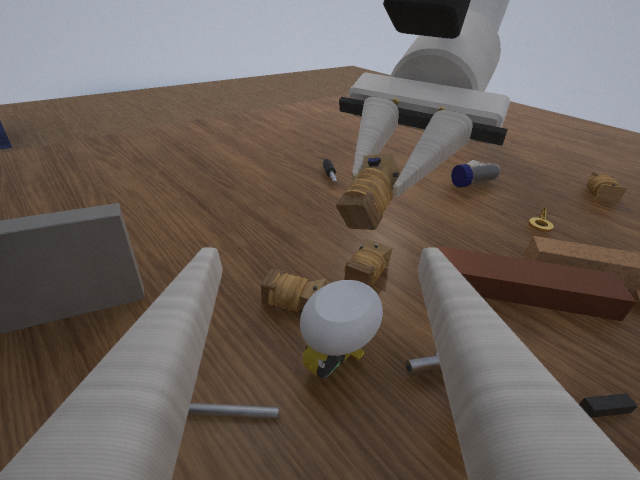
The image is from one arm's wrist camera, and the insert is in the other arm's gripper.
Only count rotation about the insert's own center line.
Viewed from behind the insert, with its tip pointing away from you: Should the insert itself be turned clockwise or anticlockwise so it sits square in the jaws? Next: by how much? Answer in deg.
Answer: 22° anticlockwise
